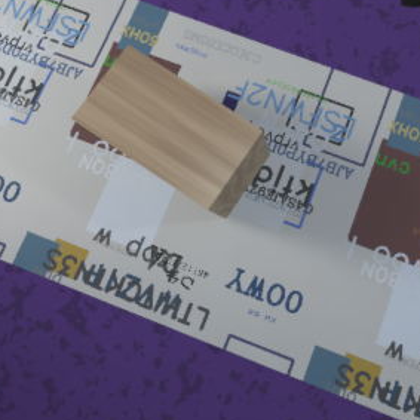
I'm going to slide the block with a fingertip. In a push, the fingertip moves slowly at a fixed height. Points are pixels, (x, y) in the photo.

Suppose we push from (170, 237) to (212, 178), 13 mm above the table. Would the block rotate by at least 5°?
Yes.
